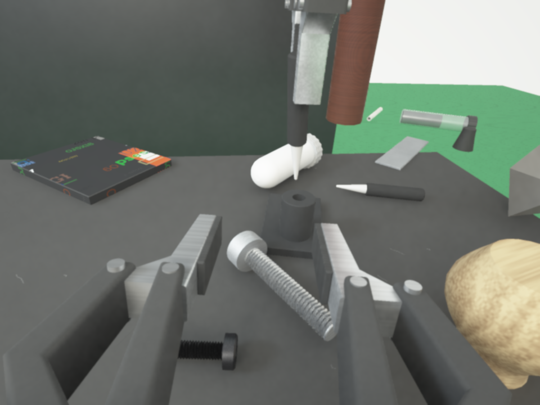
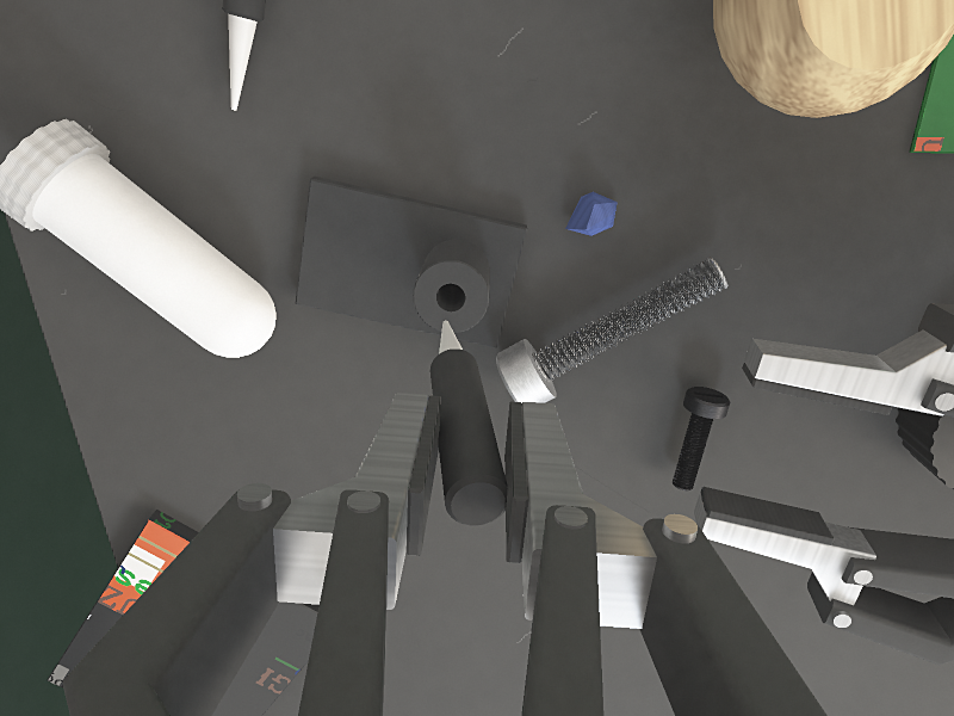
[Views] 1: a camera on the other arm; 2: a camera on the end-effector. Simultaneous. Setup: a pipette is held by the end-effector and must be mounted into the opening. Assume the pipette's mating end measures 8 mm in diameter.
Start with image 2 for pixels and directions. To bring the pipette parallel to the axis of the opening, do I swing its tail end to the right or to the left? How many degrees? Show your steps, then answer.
Tip at (445, 323)
50 mm back along its center line: (463, 423)
If it were straight, that would be at (427, 404)
The difference has a component of 40.0 px to the right
At about 4.84 px/mm, that's 40.0 / 4.84 = 8.3 mm
Its tail end leans asin(8.3 / 50) = 10° that way, so its tip points to the left
Answer: 10° left
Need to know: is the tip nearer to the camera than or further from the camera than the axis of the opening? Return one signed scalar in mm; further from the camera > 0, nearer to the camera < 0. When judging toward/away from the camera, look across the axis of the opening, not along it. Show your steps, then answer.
Image 2: tip at (445, 323), opening at (450, 297)
Image 1: tip at (295, 178), opening at (298, 197)
Let g be the gap along the axis, d the offset away from image 2's camera, and s the offset to the right in image 2
s ≈ 0.2 mm
In image 2 it looks 7.1 mm out along the axis: 0.3 g + 0.95 d = 7.1
In image 1 it looks 11.5 mm out along the axis: 0.87 g - 0.01 d - 0.5 s = 11.5
Solving: g = 13.4 mm, d = 3.3 mm
Answer: 3.3
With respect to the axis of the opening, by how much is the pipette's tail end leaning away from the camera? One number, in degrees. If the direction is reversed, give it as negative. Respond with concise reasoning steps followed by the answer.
Tip at (445, 323)
50 mm back along its center line: (463, 423)
If it were straight, that would be at (427, 404)
The difference has a component of 12.6 px further from the camera
At about 4.31 px/mm, that's 12.6 / 4.31 = 2.9 mm
Its tail end leans asin(2.9 / 50) = 3° that way, so its tip points nearer to the camera
Answer: 3
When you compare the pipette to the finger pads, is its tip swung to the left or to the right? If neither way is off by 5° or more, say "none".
left
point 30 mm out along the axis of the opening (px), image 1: (303, 154)
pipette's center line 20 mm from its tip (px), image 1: (296, 151)
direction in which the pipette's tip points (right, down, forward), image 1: [0.03, 0.77, 0.64]
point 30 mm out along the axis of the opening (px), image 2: (442, 333)
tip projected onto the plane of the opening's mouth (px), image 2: (449, 308)
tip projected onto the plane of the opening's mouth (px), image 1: (293, 197)
